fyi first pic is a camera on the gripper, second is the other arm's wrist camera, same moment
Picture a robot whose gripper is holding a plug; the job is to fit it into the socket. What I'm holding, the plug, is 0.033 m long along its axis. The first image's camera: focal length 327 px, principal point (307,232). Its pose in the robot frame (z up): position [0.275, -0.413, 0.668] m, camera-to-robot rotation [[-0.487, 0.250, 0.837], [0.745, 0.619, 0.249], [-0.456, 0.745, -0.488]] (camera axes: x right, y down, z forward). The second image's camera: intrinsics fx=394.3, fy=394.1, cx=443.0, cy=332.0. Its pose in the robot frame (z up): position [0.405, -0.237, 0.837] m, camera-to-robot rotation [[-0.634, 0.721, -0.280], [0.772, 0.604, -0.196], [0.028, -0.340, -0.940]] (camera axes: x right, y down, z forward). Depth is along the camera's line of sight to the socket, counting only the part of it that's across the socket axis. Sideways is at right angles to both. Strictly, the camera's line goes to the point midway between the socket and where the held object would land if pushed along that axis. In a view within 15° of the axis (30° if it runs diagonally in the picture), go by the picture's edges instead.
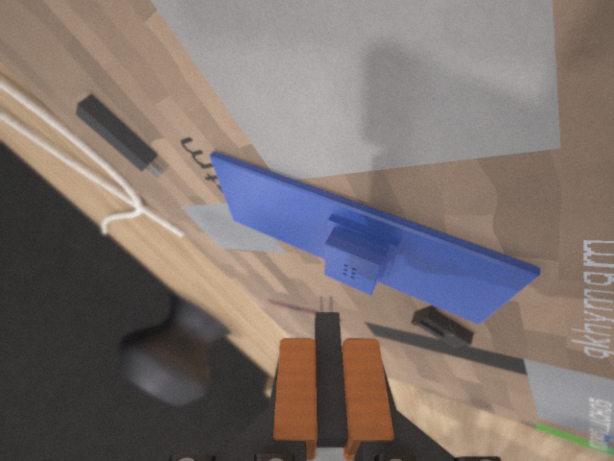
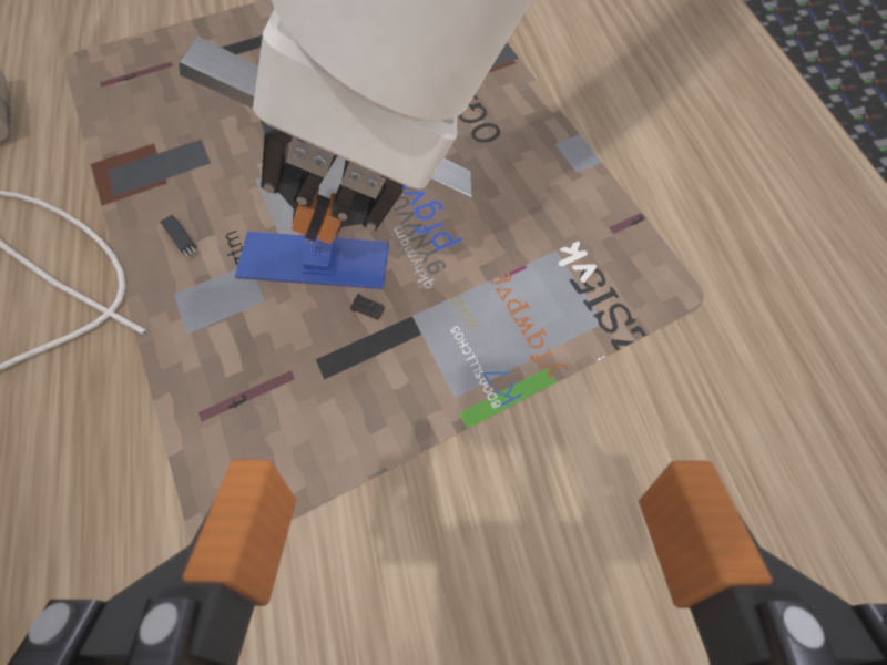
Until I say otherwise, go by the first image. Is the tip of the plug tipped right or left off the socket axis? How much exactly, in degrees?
24.6° left
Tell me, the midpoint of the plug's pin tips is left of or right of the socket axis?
Left
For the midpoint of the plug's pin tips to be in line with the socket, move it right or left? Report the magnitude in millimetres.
2.1 mm right
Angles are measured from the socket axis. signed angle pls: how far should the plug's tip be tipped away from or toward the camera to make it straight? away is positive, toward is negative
-16.2°
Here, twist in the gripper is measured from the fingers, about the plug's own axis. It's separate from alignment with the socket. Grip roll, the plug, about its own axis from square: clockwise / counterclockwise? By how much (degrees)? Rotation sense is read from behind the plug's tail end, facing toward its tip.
0.0°
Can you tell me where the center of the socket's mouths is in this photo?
(349,271)
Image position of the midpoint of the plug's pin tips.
(325,302)
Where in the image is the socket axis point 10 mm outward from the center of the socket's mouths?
(334,301)
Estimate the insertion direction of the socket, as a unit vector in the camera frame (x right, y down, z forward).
[0.46, -0.74, 0.49]
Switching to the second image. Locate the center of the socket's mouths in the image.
(317,251)
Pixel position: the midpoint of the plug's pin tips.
(308,240)
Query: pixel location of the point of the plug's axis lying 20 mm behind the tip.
(317,217)
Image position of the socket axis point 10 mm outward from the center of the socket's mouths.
(312,242)
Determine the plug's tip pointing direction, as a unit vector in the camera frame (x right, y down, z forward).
[-0.49, 0.44, 0.76]
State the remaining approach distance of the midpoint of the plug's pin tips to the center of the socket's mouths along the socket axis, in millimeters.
11.4 mm
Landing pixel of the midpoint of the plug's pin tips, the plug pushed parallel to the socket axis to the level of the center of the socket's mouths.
(314,250)
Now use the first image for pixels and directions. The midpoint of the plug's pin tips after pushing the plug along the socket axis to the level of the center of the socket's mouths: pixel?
(342,268)
